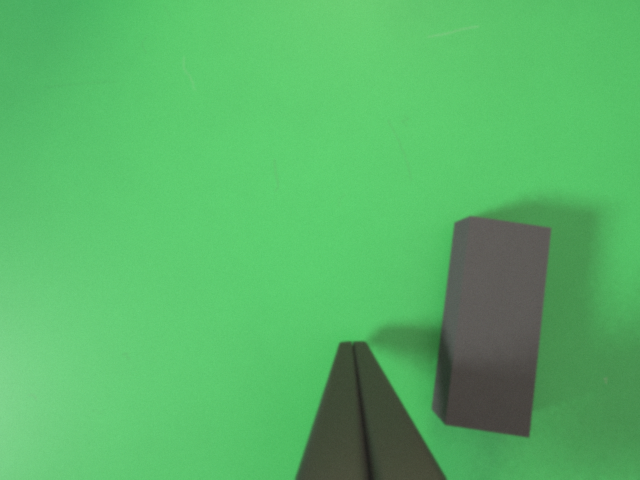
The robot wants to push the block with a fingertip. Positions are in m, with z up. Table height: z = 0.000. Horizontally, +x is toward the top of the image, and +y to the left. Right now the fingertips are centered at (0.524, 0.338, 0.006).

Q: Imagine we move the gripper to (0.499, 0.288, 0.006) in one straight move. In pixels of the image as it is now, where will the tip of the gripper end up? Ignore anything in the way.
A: (526, 432)

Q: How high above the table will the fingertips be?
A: 0.006 m

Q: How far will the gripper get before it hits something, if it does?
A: About 0.019 m

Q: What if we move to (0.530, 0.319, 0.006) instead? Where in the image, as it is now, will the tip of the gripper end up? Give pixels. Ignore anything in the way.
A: (417, 325)
